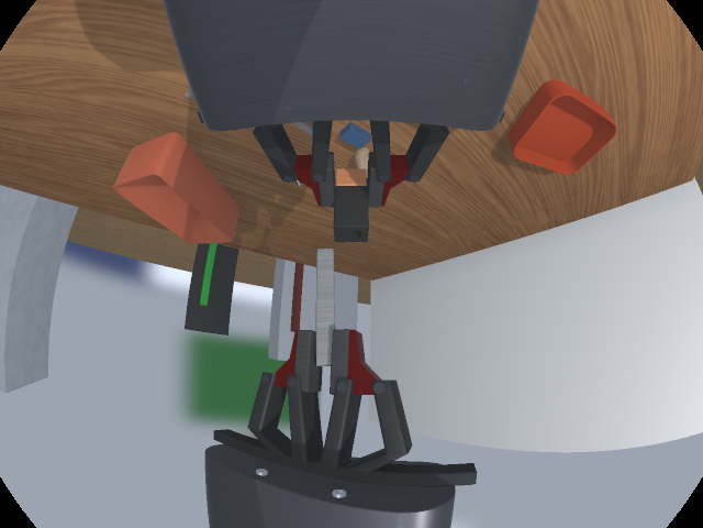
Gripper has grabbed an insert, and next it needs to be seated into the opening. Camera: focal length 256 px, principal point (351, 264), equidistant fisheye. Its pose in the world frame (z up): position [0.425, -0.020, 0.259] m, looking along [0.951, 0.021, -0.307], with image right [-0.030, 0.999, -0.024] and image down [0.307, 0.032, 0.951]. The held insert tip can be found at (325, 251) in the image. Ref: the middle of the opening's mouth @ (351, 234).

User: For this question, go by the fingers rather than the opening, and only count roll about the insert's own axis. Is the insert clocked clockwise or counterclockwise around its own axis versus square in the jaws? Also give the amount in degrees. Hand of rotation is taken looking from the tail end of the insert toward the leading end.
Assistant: 21 degrees clockwise
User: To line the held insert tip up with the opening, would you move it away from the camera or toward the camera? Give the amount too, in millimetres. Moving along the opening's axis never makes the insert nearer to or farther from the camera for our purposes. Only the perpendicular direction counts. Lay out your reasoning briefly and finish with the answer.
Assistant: Leading end at (325, 251), opening at (351, 234)
Gap along the axis ≈ 4.9 mm
Pushed straight in, it lands at (326, 244)
Its miss has a component of 9.9 px away from the camera
Scale that way ≈ 1.02 px/mm
Offset = 9.9 / 1.02 = 9.7 mm
Answer: 9.7 mm toward
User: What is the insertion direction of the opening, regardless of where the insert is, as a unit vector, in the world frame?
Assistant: [0.16, -0.02, -0.99]
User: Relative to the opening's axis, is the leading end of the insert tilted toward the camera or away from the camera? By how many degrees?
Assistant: 2 degrees away
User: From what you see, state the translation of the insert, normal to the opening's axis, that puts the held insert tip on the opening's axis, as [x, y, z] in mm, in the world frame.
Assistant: [-9.1, 13.4, -1.7]
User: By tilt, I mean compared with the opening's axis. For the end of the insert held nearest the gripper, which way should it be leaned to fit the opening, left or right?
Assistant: left
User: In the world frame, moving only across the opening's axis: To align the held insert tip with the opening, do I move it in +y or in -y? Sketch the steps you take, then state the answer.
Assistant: Move right ≈ 13.1 mm, along [0.03, 1.00, -0.02]
Move away from the camera ≈ -9.7 mm, along [0.99, -0.03, 0.16]
y: 13.1 × 1.0 + -9.7 × -0.03 = 13.4 mm
Answer: +y
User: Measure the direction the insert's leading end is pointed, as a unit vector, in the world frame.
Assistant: [0.20, -0.06, -0.98]
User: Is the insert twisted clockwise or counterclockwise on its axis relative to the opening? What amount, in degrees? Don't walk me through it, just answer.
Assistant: 1 degree clockwise
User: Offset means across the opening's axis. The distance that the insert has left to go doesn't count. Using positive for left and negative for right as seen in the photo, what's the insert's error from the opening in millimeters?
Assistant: +13.1 mm
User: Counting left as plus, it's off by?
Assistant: 13.1 mm
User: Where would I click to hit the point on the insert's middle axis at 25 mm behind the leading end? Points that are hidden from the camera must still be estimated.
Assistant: (325, 295)
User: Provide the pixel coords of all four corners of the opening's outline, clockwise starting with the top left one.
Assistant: (341, 230), (361, 230), (360, 238), (341, 238)
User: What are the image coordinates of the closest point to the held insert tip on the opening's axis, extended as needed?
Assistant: (351, 243)
